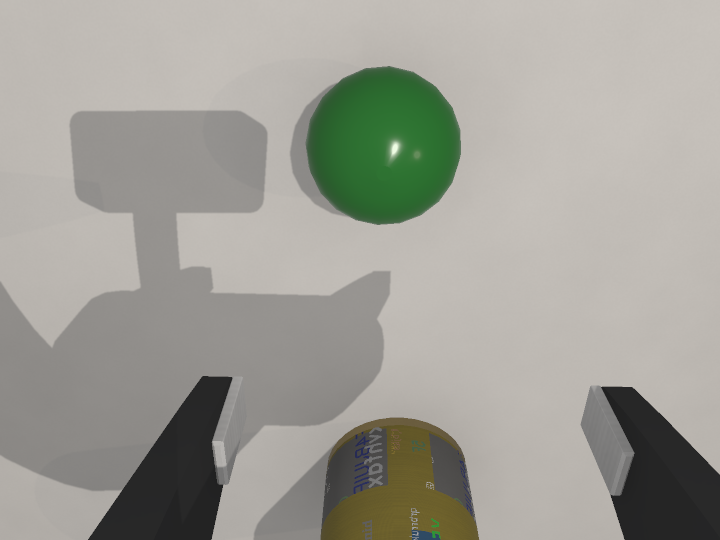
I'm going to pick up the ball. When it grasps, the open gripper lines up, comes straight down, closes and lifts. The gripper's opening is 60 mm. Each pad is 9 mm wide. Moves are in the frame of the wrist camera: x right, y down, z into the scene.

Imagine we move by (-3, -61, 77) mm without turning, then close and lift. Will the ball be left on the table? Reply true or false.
false

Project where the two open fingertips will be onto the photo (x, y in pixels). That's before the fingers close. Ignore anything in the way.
(284, 144) and (481, 148)

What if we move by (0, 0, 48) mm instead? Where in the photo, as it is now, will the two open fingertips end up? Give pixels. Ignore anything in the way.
(280, 357) and (515, 363)

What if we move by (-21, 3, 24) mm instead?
(169, 387) and (444, 394)

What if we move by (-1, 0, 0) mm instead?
(239, 395) and (578, 404)

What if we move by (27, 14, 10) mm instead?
(396, 458) and (707, 466)

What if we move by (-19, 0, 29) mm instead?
(186, 369) and (453, 375)
